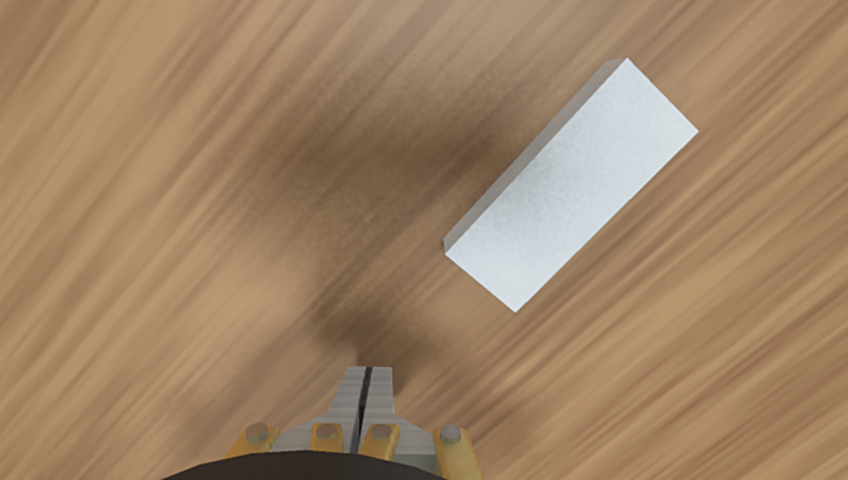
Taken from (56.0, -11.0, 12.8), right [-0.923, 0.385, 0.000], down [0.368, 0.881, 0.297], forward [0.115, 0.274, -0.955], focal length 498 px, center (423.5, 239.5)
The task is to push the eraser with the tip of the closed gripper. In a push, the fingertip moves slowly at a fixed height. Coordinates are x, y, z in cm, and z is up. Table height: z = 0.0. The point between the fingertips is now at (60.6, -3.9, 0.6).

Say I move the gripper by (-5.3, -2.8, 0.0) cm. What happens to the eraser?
It slides along with almost no turn.

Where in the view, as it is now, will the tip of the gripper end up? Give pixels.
(513, 239)

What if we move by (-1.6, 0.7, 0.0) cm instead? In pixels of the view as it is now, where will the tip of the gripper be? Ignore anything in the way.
(430, 394)

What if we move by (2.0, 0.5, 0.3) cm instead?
(311, 436)

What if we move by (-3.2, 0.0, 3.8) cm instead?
(496, 452)
